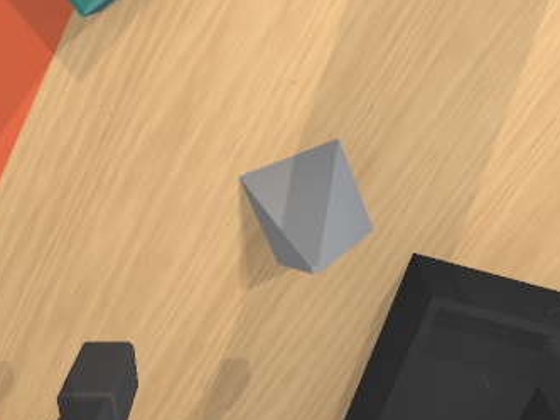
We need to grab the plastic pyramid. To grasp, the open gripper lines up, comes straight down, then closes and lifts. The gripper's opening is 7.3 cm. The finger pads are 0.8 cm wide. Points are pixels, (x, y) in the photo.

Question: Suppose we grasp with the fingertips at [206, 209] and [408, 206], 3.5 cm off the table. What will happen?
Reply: It slips out as the fingers close.
